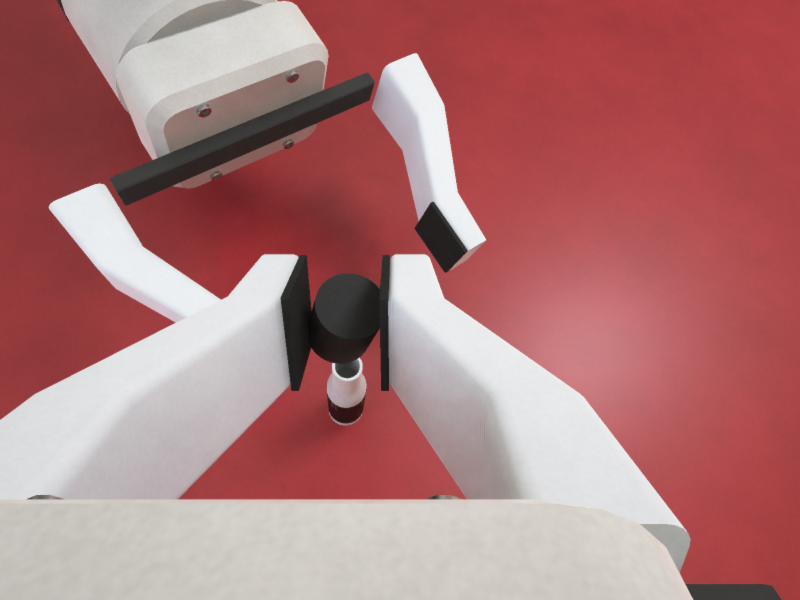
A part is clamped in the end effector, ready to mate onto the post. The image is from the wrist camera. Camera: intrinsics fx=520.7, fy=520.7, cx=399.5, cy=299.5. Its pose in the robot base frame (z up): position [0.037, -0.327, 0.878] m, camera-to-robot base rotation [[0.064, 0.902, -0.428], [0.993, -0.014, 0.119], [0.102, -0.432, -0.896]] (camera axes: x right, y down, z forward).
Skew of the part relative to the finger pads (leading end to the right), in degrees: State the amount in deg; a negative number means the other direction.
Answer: -15.2
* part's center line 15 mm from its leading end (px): [349, 309]
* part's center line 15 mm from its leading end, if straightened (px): [338, 308]
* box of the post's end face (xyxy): [332, 351, 362, 380]
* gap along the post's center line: 39 mm
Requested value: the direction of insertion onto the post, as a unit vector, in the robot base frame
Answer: [0.00, 0.00, -1.00]
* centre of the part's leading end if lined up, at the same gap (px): [349, 317]
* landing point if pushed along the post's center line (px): [339, 379]
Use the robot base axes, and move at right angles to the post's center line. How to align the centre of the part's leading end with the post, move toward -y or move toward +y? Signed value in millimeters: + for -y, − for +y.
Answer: -3
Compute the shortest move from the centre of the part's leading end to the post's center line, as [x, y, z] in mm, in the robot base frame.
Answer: [-4.3, 2.7, 0.0]
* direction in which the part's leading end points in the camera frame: [-0.26, 0.42, 0.87]
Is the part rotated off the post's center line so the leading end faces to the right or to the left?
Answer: left
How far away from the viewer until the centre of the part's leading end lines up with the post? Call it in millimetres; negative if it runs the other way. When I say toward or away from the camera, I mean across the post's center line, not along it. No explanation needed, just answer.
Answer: 4
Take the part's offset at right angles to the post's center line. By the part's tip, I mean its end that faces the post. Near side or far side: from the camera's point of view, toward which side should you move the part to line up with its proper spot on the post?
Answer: Far side
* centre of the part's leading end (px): [339, 333]
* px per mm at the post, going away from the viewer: 2.9
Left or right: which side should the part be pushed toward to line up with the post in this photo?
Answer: right
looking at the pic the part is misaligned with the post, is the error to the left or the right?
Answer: to the left
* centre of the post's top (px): [347, 366]
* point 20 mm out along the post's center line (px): [348, 344]
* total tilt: 9.3 degrees
